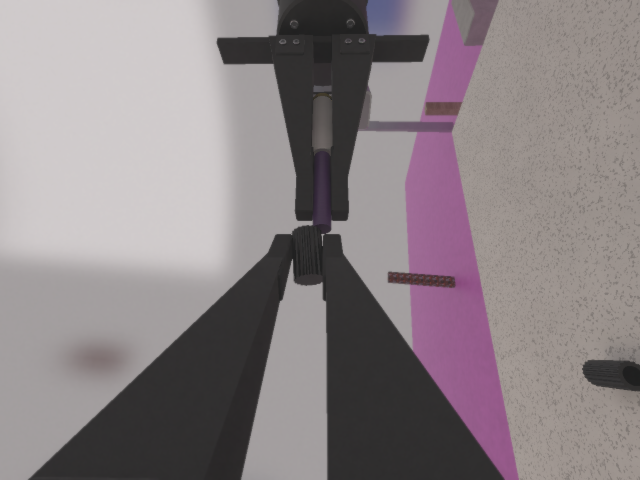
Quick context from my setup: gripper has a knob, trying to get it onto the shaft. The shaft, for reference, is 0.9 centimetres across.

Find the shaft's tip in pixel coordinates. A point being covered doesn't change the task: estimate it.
(321, 229)

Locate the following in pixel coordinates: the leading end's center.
(306, 232)

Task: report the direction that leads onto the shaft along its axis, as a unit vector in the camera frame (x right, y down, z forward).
[0.01, -0.86, 0.50]

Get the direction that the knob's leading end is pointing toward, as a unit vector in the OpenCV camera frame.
[-0.08, -0.88, 0.48]

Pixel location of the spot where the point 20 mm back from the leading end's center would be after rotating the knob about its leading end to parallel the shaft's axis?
(305, 271)

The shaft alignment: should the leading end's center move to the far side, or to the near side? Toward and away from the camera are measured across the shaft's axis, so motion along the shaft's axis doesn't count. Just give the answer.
Near side

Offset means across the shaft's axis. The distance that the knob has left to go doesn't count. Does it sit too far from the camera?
Yes.

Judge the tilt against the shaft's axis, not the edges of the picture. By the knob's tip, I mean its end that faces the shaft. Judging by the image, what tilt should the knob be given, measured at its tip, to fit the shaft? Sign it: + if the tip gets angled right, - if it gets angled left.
5°

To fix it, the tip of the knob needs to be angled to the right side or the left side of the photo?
It needs to be angled to the right side.

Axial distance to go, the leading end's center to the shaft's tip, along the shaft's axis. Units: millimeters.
1 mm

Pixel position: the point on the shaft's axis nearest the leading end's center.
(321, 230)

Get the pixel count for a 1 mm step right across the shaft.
2.1

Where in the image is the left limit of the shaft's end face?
(312, 229)

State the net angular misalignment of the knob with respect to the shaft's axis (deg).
5°
